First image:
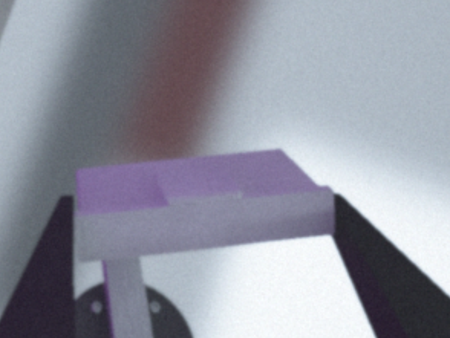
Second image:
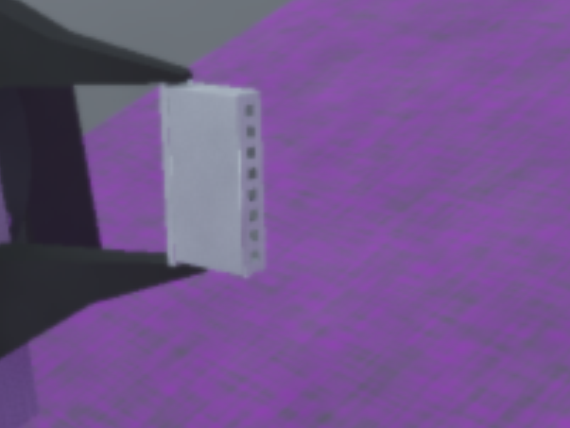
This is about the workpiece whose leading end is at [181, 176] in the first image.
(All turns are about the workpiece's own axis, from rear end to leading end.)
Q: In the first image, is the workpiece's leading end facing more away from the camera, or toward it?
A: away
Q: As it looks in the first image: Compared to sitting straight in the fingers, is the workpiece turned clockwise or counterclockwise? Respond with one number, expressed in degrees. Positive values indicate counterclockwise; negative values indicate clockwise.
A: 5
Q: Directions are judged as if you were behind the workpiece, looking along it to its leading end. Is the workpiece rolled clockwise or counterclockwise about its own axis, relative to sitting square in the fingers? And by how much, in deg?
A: counterclockwise, 5°
